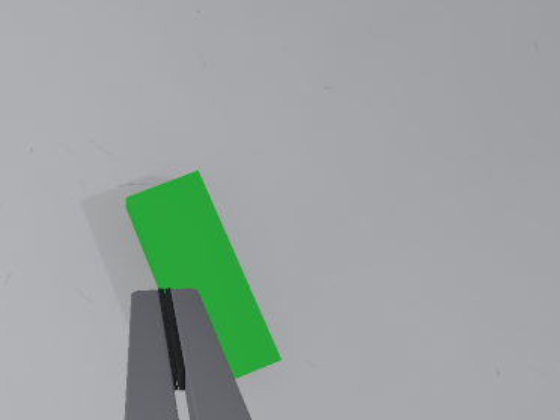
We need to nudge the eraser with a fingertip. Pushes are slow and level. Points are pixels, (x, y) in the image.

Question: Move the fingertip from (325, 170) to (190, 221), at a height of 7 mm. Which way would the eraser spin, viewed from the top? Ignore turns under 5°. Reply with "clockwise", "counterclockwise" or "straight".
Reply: counterclockwise
